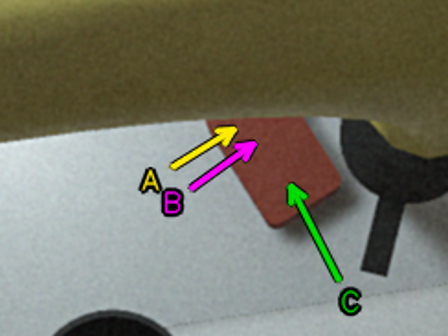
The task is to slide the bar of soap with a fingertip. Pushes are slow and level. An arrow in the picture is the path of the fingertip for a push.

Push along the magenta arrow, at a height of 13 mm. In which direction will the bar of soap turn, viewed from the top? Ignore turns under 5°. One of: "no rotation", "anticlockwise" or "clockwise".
clockwise
